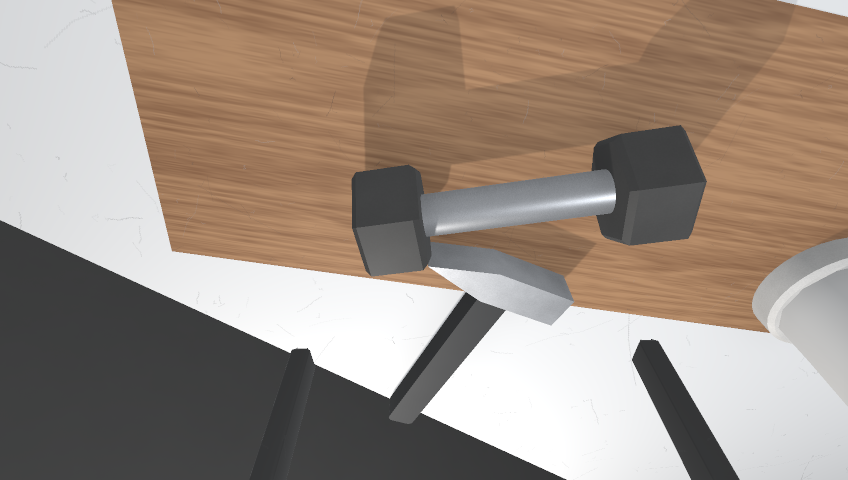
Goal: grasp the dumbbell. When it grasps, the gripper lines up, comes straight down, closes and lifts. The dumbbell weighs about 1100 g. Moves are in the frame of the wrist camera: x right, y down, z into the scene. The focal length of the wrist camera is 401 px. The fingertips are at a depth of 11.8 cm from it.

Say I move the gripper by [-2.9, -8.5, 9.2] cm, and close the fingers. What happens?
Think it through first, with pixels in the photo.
Open fingertips: [306, 142] and [485, 136]
Their height above the table: 1.8 cm
Way in: clear.
Between the pads: nothing. They close 0.5 cm to the side of it.
Answer: The fingers miss it, and close on air.
